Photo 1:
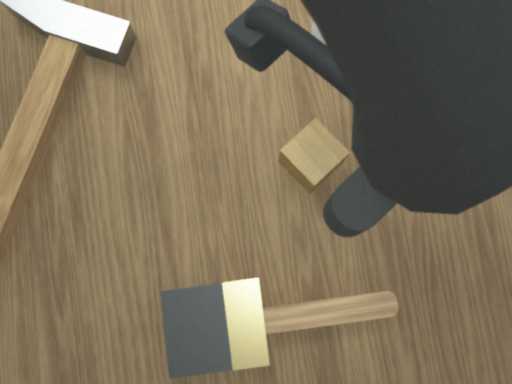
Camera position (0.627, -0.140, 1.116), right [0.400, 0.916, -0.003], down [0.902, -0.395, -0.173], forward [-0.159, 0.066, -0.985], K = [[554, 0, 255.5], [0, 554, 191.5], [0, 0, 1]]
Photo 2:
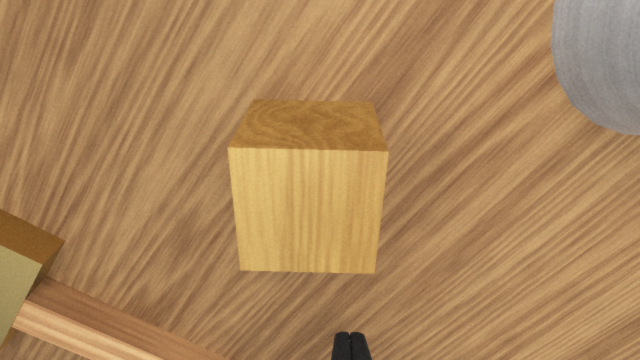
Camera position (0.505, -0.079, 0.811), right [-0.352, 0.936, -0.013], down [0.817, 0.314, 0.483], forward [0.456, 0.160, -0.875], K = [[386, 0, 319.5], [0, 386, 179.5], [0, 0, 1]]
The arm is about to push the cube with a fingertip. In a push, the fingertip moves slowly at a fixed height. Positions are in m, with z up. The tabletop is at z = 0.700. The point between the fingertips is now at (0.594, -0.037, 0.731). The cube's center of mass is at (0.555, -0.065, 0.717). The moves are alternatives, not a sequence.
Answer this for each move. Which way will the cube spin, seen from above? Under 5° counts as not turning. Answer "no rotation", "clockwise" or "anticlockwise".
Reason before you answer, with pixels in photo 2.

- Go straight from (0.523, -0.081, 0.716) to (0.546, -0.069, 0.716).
Center of mass: (310, 180)
Path: (290, 45) to (305, 147)
The line of the push goes through the center of mass.
That leaves almost no lever to turn it.
Answer: no rotation

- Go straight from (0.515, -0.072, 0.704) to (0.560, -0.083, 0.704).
Center of mass: (310, 180)
Path: (337, 23) to (249, 153)
Looking along the push, its line passes 0.017 m right of the center of mass.
Pushing on the right turns it counterclockwise.
Answer: anticlockwise

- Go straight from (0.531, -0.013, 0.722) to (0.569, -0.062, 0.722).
Center of mass: (310, 180)
Path: (524, 178) to (300, 233)
Looking along the push, its line passes 0.013 m left of the center of mass.
Pushing on the left turns it clockwise.
Answer: clockwise

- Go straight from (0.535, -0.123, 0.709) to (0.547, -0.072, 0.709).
Center of mass: (310, 180)
Path: (116, 27) to (296, 136)
Looking along the push, its line passes 0.006 m left of the center of mass.
Pushing on the left turns it clockwise.
Answer: clockwise

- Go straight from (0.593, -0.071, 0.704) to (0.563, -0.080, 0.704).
Center of mass: (310, 180)
Path: (257, 245) to (255, 167)
Looking along the push, its line passes 0.017 m left of the center of mass.
Pushing on the left turns it clockwise.
Answer: clockwise

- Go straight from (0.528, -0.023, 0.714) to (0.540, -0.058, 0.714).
Center of mass: (310, 180)
Path: (488, 140) to (350, 137)
Looking along the push, its line passes 0.012 m right of the center of mass.
Pushing on the right turns it counterclockwise.
Answer: anticlockwise

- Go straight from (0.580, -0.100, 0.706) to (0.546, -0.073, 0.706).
Center of mass: (310, 180)
Path: (179, 192) to (295, 128)
Looking along the push, its line passes 0.012 m left of the center of mass.
Pushing on the left turns it clockwise.
Answer: clockwise

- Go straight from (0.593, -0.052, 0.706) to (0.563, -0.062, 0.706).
Center of mass: (310, 180)
Path: (309, 263) to (310, 187)
The line of the push goes through the center of mass.
That leaves almost no lever to turn it.
Answer: no rotation
